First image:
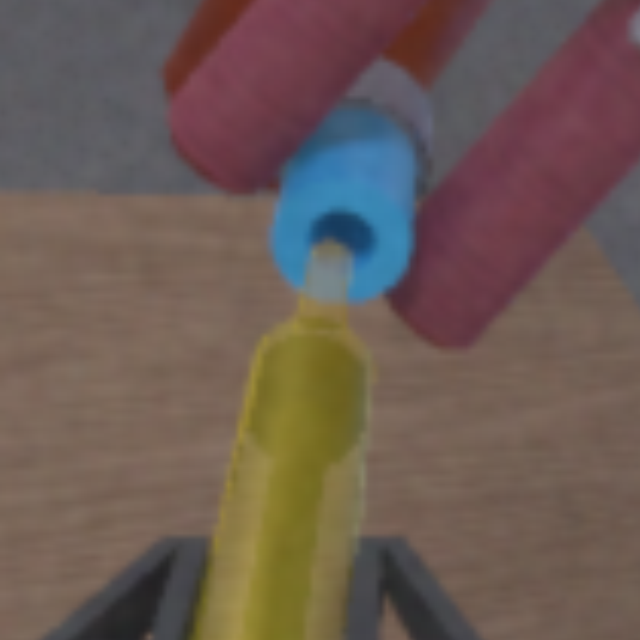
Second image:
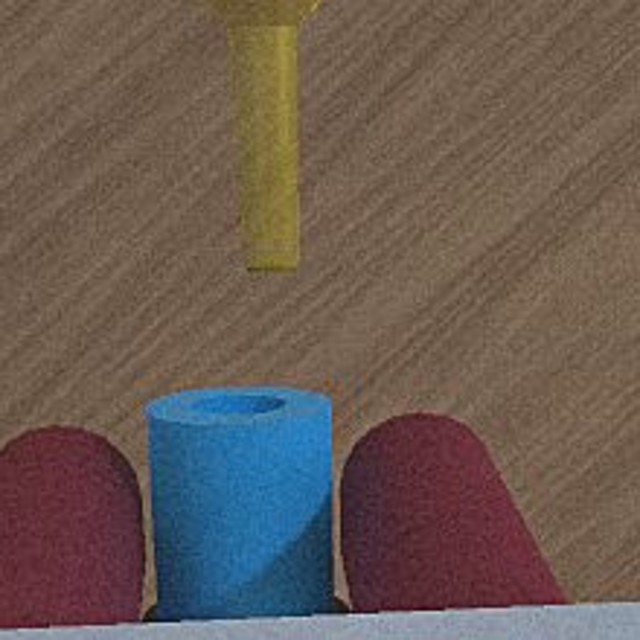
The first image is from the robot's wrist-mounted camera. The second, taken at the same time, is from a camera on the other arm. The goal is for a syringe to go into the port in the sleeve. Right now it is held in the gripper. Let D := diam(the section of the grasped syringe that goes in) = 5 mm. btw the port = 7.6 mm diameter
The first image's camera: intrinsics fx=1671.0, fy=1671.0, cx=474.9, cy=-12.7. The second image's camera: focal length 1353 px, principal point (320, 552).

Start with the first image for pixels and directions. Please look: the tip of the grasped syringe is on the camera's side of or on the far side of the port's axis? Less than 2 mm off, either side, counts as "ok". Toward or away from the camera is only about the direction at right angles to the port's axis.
camera's side

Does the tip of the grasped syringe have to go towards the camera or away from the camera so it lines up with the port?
away

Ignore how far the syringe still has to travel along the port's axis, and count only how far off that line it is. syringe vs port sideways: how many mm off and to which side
0.8 mm, left

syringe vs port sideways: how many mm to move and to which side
0.8 mm, right

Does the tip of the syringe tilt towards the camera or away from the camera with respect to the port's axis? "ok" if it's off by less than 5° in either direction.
ok
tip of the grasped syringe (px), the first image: (330, 259)
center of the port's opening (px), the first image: (341, 242)
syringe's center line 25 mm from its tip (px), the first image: (308, 401)
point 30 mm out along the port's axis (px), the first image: (316, 403)
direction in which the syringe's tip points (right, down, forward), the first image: [-0.01, -0.34, 0.94]
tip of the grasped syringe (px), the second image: (270, 269)
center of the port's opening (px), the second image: (238, 404)
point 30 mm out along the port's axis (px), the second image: (224, 4)
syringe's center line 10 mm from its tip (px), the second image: (266, 131)
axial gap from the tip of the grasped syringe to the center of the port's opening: 11.1 mm
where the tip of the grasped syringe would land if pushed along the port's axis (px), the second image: (274, 411)
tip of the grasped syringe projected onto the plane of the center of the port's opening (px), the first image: (338, 207)

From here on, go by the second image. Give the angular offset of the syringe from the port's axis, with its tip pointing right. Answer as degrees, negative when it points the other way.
0.1
